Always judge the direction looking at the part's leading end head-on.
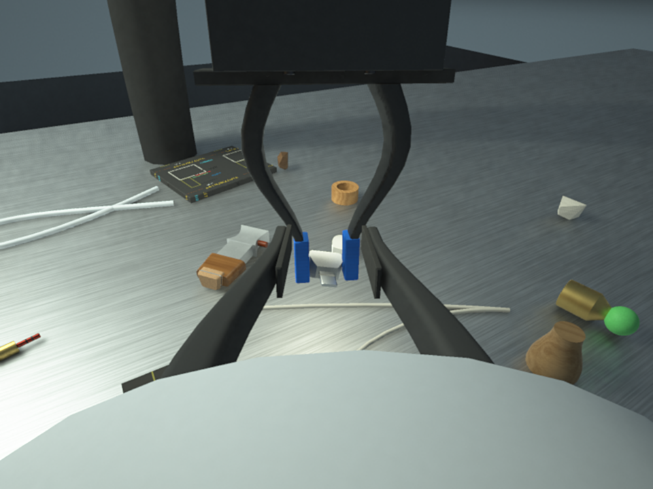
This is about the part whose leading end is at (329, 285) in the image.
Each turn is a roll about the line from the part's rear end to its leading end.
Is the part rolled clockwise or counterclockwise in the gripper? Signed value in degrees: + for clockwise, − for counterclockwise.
10

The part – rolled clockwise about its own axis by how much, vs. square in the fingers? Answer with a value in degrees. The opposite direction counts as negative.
10
